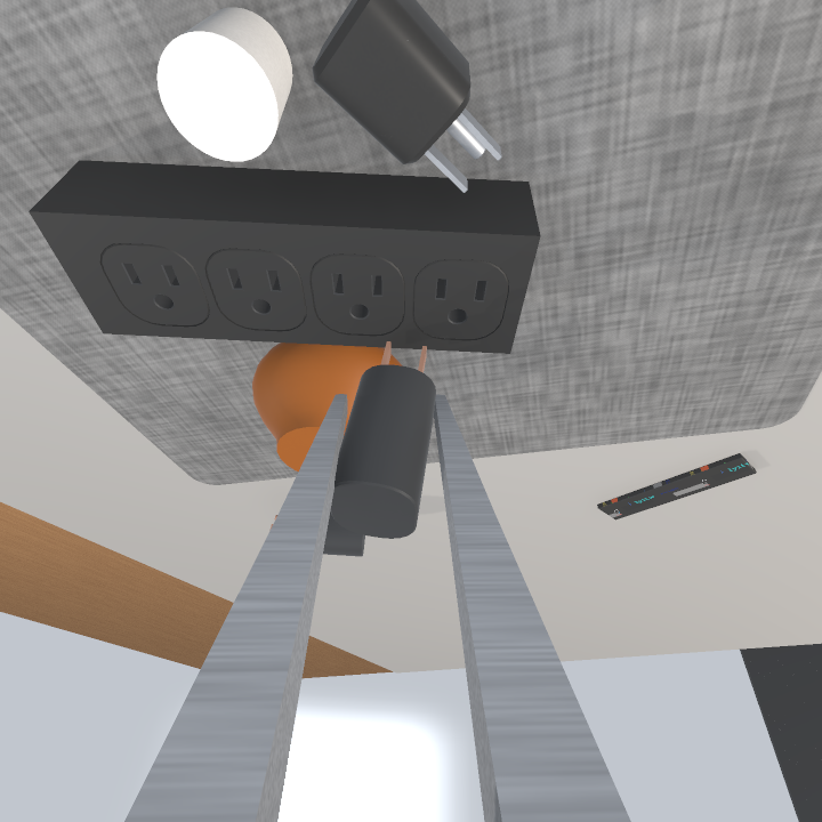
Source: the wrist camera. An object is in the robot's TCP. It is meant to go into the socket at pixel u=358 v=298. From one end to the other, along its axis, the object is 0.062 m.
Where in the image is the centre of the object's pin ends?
(406, 359)
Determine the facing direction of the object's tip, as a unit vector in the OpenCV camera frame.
[0.15, -0.77, 0.62]
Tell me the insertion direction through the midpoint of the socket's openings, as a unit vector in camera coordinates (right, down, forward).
[0.04, -0.78, 0.63]
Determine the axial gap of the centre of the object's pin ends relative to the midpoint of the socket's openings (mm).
4.0 mm
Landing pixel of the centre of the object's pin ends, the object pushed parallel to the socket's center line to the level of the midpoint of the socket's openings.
(407, 351)
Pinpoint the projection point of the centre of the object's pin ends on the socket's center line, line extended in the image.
(357, 305)
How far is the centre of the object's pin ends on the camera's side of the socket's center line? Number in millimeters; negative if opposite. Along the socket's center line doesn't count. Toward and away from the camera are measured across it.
-22.0
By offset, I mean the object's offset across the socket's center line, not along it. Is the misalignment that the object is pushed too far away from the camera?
Yes
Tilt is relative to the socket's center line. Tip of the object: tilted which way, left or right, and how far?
6° to the right
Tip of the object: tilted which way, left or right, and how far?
6° to the right
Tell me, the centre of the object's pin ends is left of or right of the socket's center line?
Right
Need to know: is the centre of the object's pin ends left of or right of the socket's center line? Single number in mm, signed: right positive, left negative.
18.9
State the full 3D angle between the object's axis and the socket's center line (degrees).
6°
